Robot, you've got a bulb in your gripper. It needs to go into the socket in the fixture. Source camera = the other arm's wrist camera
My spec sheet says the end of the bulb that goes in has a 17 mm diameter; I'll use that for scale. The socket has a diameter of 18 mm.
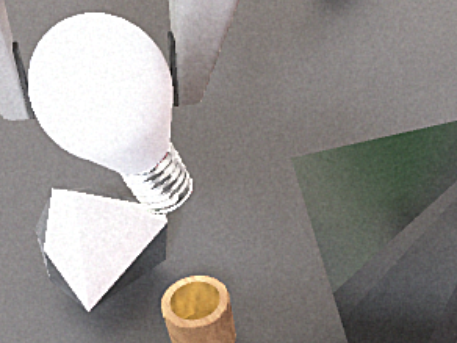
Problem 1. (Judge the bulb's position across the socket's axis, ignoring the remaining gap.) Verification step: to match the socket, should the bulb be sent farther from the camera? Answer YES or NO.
NO
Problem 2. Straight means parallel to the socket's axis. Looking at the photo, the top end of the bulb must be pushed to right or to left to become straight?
right
